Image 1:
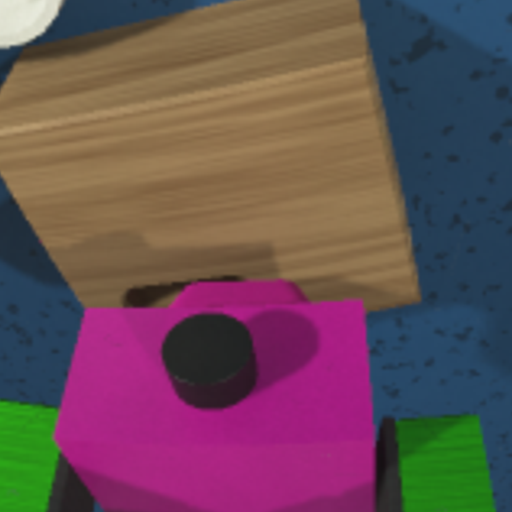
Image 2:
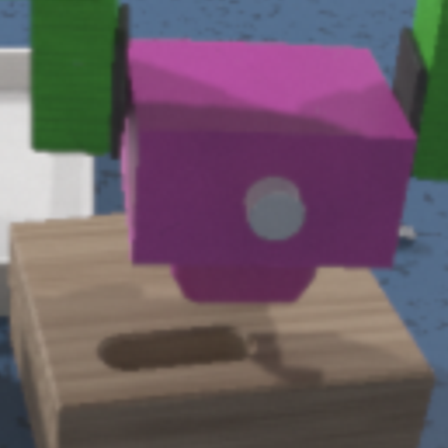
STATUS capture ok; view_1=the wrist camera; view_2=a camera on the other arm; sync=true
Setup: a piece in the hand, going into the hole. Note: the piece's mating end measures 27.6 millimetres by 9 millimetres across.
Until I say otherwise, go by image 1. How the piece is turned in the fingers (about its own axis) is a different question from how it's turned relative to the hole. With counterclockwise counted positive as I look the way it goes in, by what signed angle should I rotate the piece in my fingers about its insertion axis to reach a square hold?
-6°

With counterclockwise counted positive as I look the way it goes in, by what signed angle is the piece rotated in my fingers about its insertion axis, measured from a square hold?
6°

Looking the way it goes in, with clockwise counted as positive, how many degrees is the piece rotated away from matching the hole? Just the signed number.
+9

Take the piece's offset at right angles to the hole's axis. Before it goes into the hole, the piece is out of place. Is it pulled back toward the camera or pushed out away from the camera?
Pulled back

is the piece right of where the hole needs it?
yes

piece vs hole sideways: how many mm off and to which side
10 mm, right

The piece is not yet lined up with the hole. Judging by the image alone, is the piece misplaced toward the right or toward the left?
Toward the right
